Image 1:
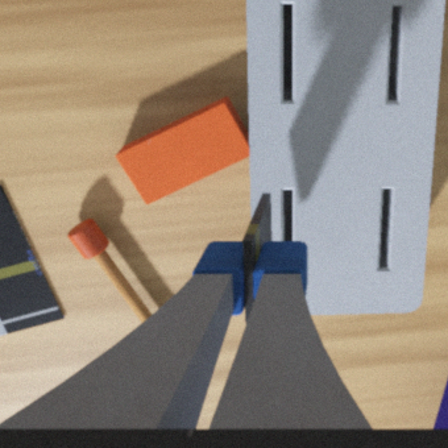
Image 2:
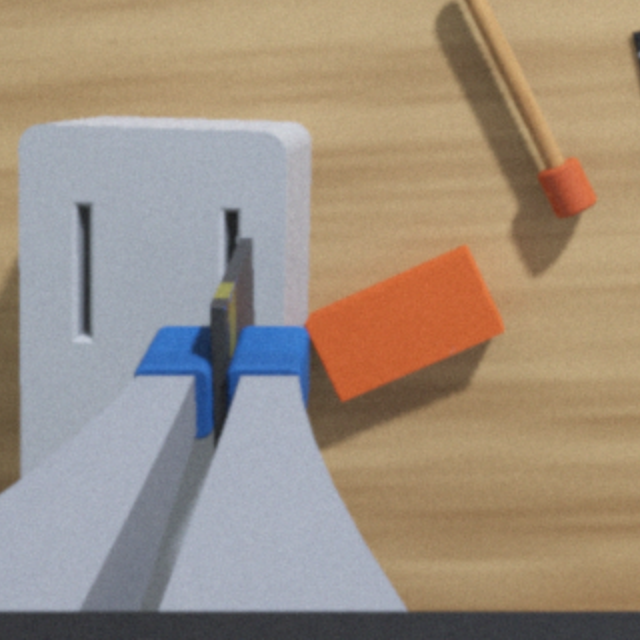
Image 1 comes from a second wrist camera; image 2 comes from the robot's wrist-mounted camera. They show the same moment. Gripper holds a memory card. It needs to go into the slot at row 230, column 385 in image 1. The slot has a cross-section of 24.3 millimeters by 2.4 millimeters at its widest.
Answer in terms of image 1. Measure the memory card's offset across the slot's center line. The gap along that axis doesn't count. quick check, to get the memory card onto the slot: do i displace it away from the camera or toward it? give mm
away from the camera, 7.1 mm

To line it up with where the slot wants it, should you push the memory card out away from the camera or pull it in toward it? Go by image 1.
Push out

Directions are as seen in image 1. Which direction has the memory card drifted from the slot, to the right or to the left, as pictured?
It has drifted to the left.

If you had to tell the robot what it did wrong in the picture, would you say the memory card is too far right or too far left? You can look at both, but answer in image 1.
I'd say it's too far left.

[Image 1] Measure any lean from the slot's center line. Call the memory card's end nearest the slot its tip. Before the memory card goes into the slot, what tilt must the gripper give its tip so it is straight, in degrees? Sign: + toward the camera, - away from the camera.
+6.8°

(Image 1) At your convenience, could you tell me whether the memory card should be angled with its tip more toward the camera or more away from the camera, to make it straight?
Toward

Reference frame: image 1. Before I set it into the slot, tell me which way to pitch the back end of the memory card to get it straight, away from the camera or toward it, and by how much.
Away from the camera by 6.8°

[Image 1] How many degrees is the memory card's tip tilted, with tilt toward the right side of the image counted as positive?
4.0°
